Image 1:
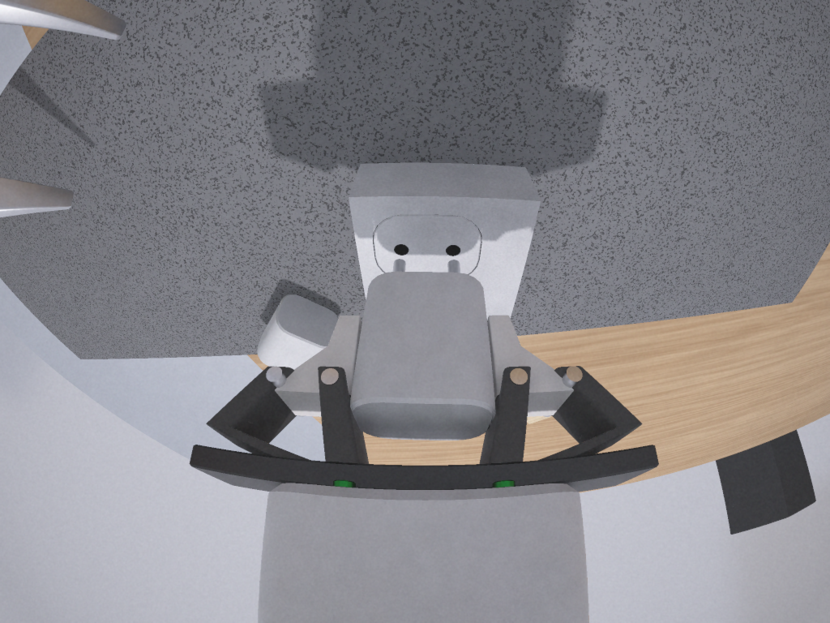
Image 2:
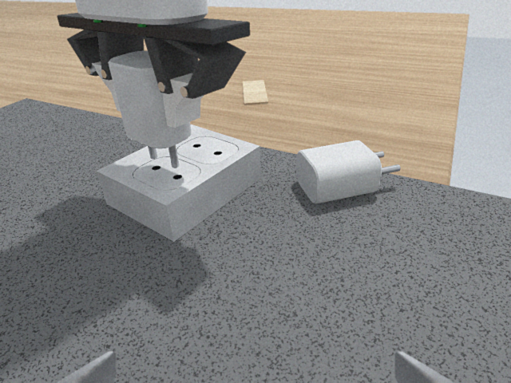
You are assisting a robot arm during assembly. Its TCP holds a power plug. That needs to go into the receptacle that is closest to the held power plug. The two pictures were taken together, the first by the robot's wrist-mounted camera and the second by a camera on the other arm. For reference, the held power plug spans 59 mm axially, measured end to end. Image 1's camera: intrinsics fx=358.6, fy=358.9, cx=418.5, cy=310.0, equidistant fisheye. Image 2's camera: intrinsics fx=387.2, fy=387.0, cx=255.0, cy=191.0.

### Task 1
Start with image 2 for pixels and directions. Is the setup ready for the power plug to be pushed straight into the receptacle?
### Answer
Yes. It's lined up and straight, so slide it straight in.

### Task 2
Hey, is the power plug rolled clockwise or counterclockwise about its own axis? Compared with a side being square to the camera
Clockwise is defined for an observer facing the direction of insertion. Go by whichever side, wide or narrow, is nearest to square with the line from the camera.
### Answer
Counterclockwise
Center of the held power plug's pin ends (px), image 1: (426,262)
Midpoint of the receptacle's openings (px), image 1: (427,250)
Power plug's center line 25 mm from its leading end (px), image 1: (425,318)
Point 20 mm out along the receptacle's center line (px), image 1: (426,289)
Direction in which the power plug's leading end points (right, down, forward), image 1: [0.03, -0.76, 0.64]
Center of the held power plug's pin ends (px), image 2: (164,162)
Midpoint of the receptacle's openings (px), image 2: (166,172)
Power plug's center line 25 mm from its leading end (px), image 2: (156,122)
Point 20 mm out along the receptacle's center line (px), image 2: (160,142)
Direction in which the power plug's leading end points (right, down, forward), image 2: [0.04, 0.83, 0.56]
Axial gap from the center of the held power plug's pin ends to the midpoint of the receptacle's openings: 7 mm
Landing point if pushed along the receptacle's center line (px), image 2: (166,172)
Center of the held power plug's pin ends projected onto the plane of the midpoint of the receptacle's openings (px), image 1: (427,250)

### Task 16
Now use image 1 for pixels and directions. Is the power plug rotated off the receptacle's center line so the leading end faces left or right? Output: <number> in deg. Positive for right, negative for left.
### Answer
0
